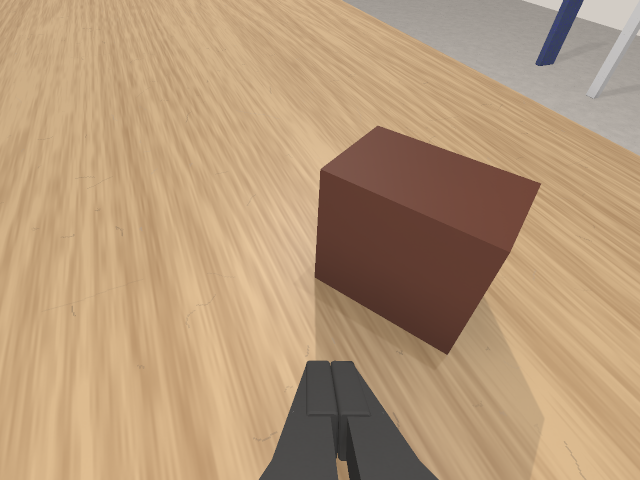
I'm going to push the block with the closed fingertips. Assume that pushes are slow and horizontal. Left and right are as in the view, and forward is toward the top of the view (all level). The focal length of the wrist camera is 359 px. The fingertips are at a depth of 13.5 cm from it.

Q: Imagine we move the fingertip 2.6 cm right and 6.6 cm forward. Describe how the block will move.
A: It slides, and turns clockwise by about 30° (seen from above).

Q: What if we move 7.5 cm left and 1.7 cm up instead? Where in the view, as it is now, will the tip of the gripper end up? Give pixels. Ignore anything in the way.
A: (108, 351)
